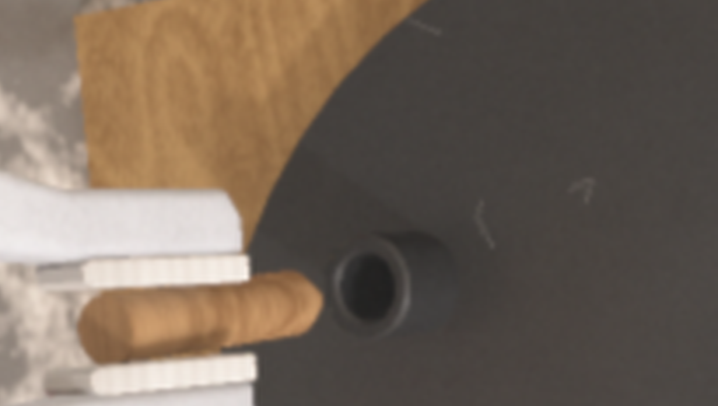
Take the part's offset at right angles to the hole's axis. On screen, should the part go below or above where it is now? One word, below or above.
above

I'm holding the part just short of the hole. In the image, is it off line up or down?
down

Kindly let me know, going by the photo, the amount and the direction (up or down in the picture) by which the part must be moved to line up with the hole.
Up, 1 mm

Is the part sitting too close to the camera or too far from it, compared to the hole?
Too close

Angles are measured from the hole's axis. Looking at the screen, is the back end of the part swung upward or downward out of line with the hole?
downward

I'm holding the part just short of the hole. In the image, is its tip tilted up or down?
Up

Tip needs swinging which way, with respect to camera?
Toward the camera.
